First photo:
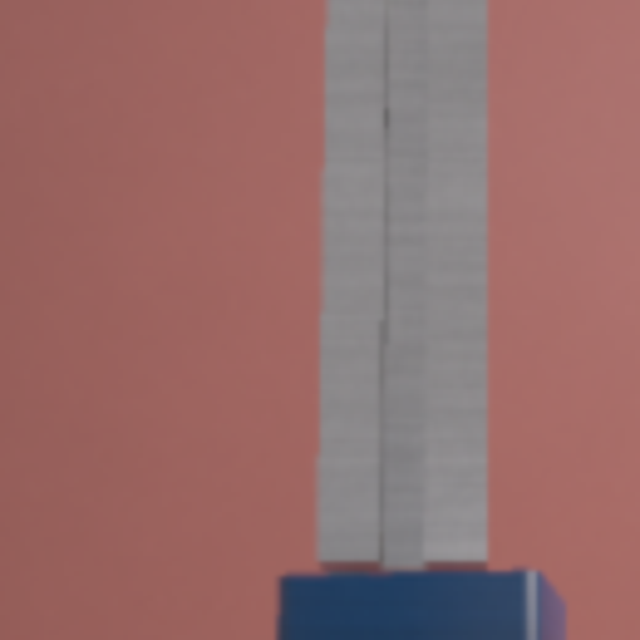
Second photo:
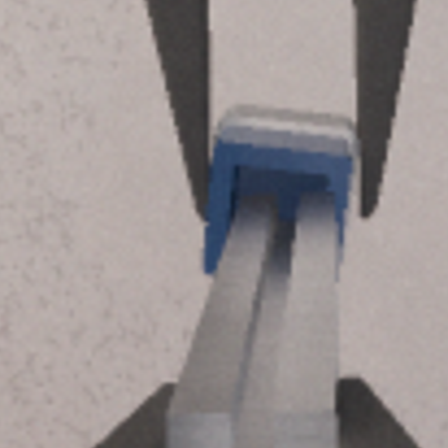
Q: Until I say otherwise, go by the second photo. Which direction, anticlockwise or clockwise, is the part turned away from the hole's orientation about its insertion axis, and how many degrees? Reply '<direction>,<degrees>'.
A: anticlockwise,9
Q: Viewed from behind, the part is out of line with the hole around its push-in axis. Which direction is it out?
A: Counterclockwise
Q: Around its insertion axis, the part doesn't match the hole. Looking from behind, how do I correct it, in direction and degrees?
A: Clockwise by 9°
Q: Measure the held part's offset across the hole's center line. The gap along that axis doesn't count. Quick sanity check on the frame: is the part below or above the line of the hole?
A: Below
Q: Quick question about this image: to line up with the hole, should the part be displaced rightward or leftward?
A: It should be displaced leftward.
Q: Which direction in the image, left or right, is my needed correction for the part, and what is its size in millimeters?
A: Left, 2 mm
